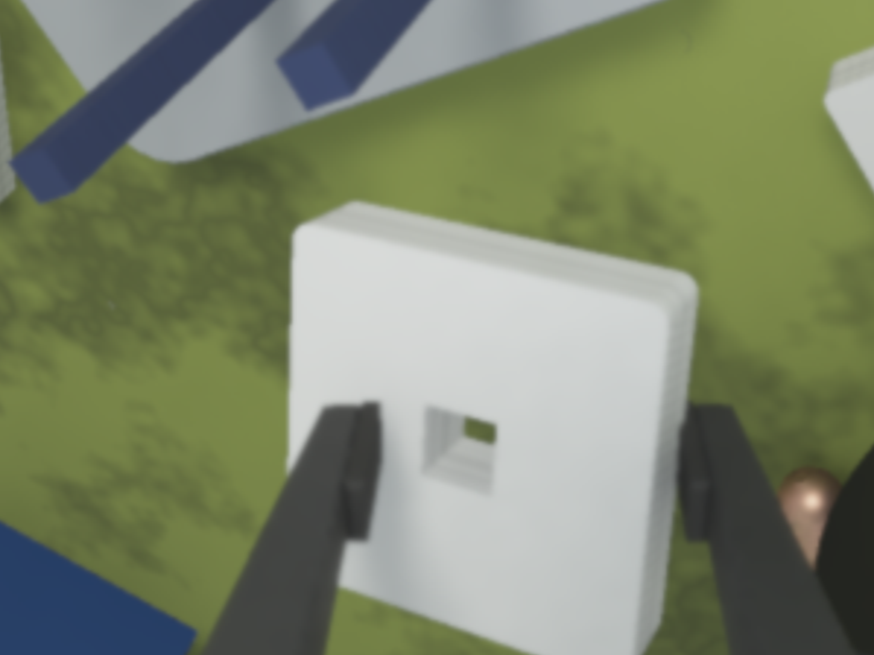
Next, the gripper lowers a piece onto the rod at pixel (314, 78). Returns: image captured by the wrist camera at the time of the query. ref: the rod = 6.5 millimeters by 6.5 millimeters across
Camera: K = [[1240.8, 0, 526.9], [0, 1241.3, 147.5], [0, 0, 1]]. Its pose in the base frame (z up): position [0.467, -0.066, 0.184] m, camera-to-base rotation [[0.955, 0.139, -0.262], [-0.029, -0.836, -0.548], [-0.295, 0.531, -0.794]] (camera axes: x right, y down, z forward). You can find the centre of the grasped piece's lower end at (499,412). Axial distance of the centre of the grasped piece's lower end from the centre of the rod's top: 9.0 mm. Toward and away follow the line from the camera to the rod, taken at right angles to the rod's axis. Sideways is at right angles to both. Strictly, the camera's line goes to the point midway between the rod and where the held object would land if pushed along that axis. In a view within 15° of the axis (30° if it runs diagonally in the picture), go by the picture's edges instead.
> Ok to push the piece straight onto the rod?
No. Swing the piece's rear end 16 degrees to the right and 13 degrees away from the viewer, pivoting on its leading end. Twist it 25 degrees anticlockwise, as seen from its rear end. Shift the piece 35.6 mm to the left and 18.9 mm toward the viewer. Then push it straight on.
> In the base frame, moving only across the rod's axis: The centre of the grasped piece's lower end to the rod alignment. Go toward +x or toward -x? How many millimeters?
21.9 mm -x
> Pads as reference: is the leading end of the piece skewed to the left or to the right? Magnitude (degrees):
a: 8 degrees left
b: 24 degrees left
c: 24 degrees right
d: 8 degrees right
c
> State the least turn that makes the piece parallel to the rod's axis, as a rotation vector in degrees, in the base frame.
[19, 8, 0]
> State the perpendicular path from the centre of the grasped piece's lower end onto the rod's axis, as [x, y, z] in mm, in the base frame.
[-21.9, 33.9, 0.0]
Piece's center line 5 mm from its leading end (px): (478,431)
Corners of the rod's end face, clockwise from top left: (274,61), (322,43), (354,95), (306,112)
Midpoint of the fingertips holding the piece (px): (527,426)
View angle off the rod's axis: 40 degrees
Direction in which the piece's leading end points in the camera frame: [0.41, -0.21, 0.89]
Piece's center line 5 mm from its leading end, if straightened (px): (484,445)
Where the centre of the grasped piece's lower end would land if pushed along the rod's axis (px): (523,357)
